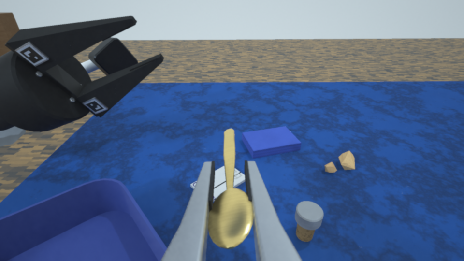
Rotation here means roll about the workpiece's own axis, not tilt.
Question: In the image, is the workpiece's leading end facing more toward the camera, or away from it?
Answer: away
